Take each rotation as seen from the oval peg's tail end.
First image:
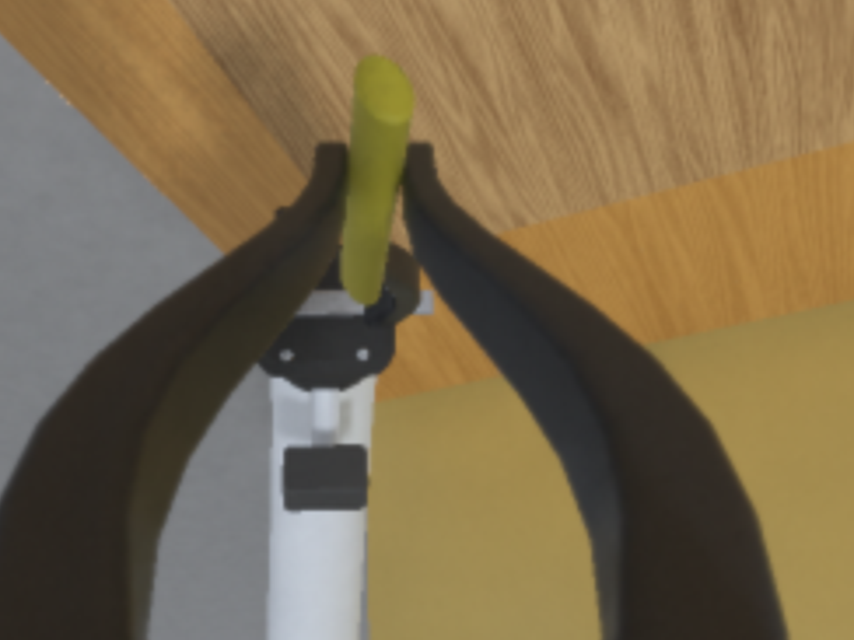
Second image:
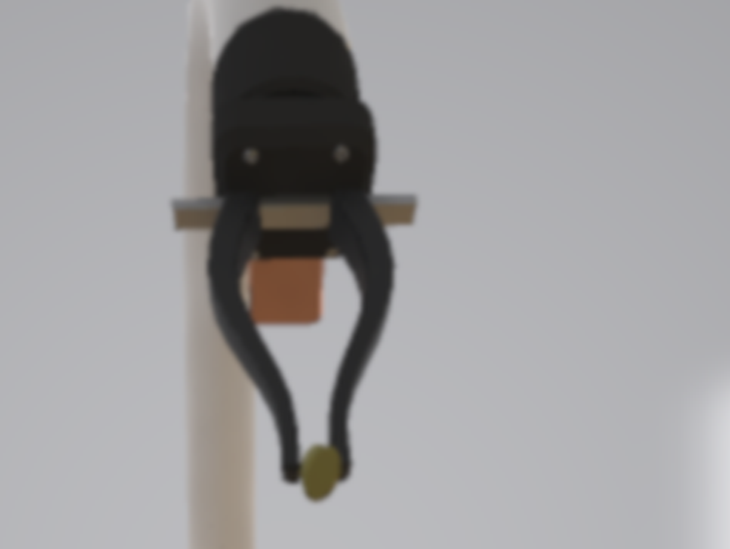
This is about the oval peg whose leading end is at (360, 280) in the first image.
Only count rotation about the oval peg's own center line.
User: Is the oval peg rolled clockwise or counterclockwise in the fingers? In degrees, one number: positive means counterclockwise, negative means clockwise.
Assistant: +20.0
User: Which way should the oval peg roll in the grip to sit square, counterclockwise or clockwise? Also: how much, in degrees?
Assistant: clockwise, 20.0°
